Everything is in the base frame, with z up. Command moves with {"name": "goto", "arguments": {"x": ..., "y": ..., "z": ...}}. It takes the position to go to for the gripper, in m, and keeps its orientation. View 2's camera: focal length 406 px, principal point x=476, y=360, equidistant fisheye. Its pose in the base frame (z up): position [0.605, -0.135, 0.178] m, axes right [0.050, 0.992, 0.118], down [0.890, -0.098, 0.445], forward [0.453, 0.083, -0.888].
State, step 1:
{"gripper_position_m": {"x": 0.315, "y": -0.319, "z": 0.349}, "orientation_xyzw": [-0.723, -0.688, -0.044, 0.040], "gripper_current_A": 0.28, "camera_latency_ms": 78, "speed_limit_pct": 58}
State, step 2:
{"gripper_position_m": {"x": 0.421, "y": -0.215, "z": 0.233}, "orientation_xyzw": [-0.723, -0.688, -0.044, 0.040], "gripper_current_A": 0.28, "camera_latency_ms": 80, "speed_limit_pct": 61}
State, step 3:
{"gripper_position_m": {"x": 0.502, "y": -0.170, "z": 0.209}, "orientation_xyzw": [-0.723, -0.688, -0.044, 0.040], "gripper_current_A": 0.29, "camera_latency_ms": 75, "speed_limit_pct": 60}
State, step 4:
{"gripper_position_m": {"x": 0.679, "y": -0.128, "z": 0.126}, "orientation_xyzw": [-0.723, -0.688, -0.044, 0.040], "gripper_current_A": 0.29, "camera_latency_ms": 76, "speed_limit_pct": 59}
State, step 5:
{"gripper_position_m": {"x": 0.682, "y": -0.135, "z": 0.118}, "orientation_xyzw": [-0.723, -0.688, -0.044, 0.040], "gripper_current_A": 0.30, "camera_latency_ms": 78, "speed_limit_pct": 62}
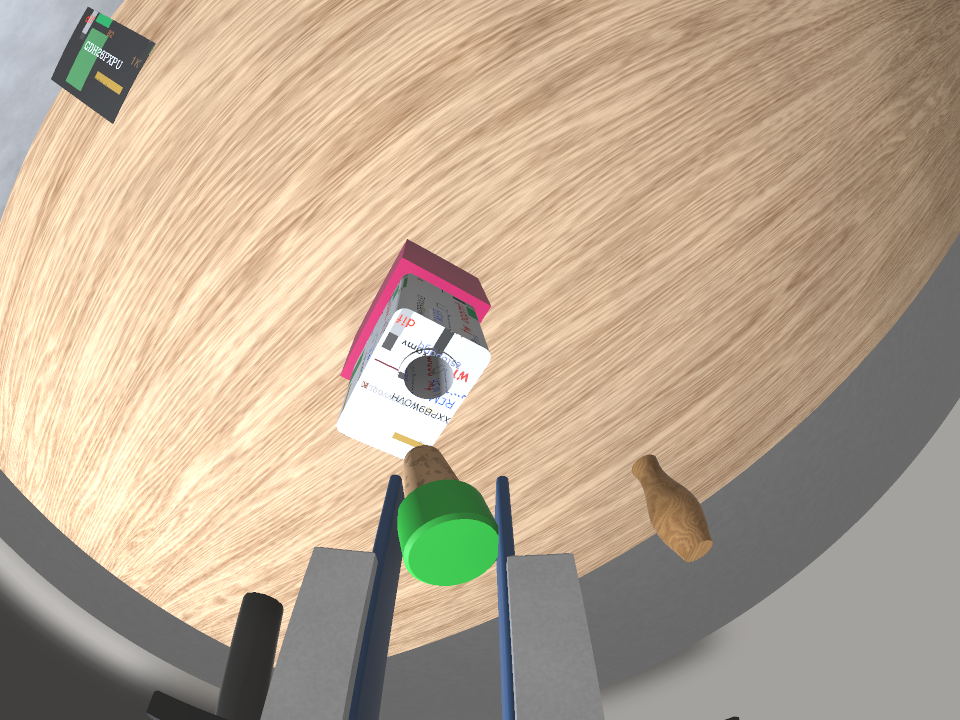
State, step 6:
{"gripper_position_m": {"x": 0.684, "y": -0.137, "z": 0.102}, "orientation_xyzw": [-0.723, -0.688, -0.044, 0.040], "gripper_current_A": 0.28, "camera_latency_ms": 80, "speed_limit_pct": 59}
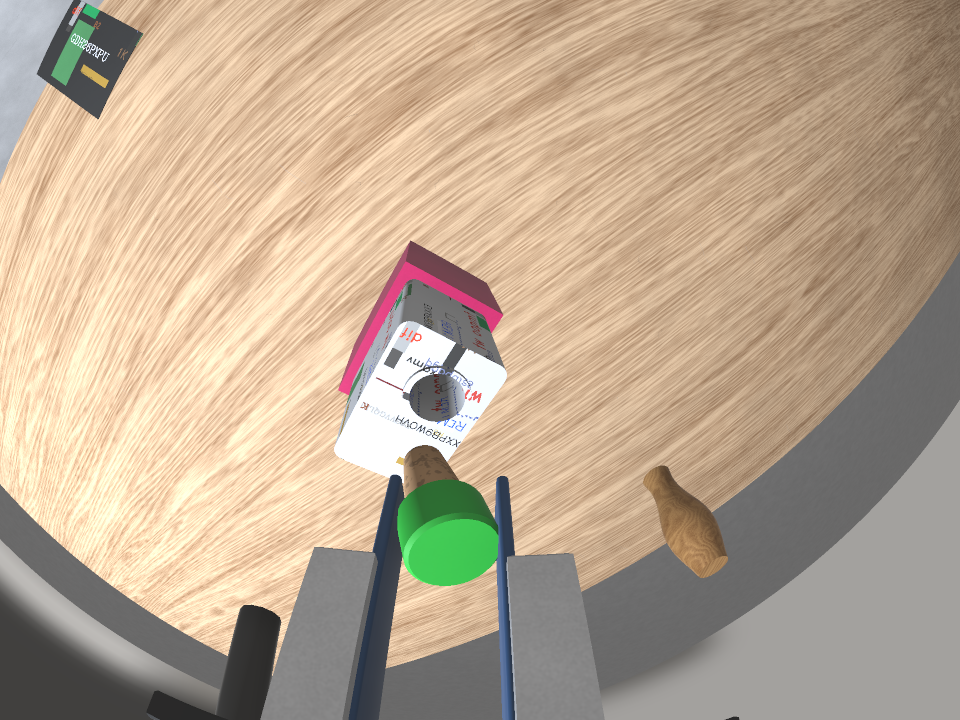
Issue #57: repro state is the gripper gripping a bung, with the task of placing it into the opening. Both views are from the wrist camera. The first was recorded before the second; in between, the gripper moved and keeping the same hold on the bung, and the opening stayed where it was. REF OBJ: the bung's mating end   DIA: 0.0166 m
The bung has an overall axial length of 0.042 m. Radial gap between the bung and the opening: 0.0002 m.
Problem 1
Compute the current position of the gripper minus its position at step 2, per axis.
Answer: {"x": 0.263, "y": 0.078, "z": -0.131}

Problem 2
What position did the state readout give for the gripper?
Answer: {"x": 0.684, "y": -0.137, "z": 0.102}
